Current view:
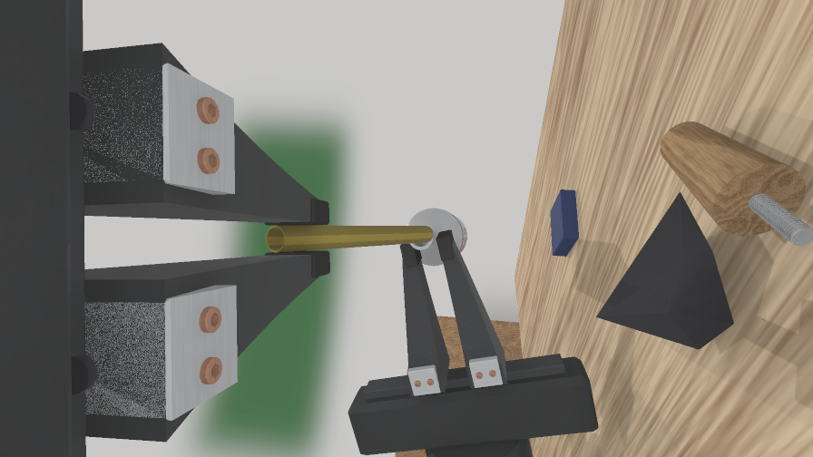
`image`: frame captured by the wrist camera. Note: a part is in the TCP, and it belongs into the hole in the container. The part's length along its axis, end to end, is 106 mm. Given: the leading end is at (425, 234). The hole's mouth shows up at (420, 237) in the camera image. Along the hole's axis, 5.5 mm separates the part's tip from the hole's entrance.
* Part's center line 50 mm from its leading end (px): (373, 235)
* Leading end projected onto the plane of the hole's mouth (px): (427, 234)
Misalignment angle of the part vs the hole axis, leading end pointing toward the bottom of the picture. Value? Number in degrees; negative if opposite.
-1
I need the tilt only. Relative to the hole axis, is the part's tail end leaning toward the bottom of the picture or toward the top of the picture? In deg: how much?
Down, 1 degree
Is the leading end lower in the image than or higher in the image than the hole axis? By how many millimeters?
Higher, 1.9 mm
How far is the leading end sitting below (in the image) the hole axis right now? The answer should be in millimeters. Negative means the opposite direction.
-1.9
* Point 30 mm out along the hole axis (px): (411, 237)
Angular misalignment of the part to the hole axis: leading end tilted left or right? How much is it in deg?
Right, 20 degrees
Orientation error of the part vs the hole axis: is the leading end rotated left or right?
Right
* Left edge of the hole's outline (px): (411, 237)
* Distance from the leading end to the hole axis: 4.3 mm
